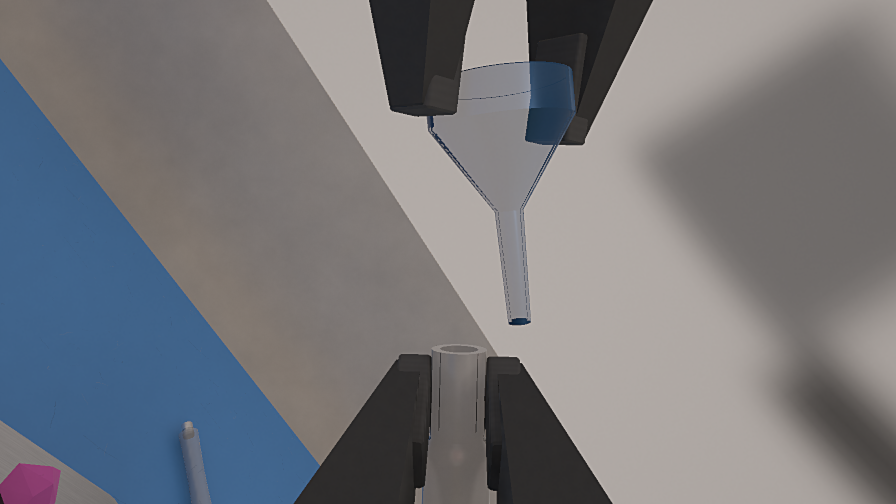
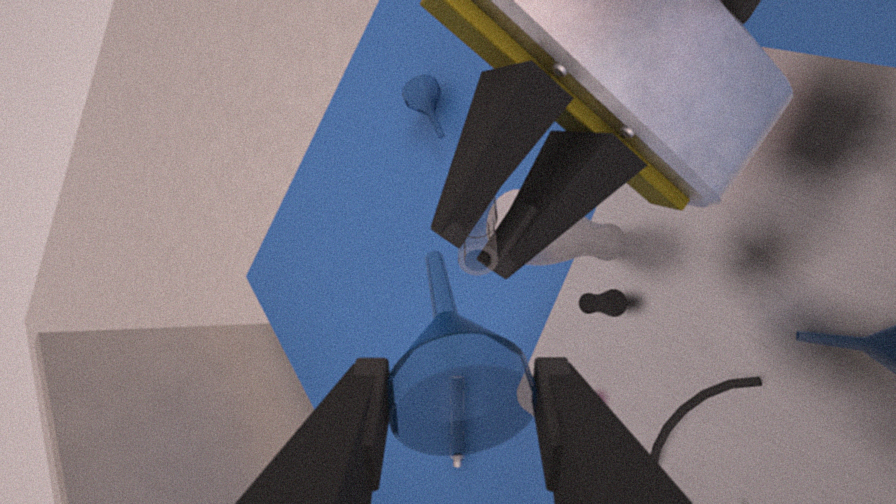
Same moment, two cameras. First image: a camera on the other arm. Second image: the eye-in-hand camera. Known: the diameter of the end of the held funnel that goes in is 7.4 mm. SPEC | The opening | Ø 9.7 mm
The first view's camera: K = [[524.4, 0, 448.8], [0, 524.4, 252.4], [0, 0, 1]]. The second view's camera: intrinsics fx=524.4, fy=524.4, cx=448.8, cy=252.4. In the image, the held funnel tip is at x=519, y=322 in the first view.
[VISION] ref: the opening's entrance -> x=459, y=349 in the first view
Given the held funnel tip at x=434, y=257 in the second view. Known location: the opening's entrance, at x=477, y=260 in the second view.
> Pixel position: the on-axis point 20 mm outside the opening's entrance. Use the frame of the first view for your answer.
x=461, y=270
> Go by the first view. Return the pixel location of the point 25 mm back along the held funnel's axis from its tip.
x=510, y=227
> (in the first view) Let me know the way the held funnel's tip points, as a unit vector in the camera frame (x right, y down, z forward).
[0.10, 0.99, 0.09]
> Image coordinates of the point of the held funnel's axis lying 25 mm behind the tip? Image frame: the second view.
x=444, y=309
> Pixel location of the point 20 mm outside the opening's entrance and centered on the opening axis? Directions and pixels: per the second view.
x=479, y=299
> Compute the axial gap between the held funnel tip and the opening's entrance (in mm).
6 mm
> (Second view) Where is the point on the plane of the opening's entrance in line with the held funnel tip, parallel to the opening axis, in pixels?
x=434, y=245
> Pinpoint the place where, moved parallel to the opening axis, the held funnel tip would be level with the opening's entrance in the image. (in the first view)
x=519, y=347
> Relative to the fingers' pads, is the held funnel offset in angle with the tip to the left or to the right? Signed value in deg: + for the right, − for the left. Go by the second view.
-9
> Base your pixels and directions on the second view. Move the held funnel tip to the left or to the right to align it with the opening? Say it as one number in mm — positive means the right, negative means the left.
15
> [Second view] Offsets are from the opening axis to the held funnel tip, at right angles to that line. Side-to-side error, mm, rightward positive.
-15 mm
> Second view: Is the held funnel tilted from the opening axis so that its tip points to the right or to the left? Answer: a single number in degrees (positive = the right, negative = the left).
-9
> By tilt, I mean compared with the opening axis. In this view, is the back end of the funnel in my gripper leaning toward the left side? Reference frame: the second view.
No
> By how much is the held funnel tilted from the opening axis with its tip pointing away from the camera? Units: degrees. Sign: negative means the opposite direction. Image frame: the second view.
0
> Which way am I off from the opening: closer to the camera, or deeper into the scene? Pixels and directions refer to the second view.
Closer to the camera.
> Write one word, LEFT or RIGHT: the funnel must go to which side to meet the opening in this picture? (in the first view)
LEFT
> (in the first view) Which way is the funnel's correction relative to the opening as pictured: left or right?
Left
